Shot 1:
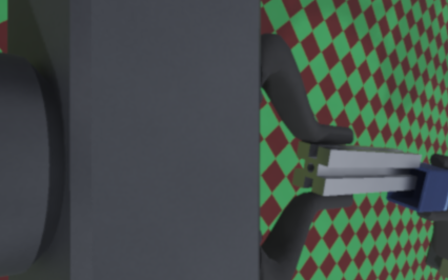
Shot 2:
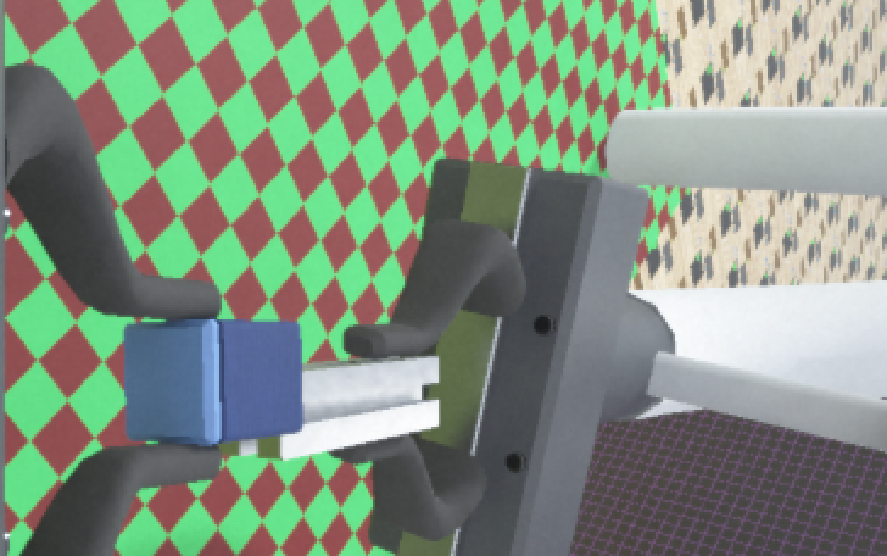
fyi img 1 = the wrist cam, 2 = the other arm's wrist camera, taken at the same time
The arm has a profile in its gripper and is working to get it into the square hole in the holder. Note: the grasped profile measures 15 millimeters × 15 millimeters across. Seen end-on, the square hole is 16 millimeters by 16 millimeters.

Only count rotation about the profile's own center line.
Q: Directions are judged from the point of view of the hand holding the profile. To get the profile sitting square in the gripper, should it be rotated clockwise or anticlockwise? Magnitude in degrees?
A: Anticlockwise, 13 deg

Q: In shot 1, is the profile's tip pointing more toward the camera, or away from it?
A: Away
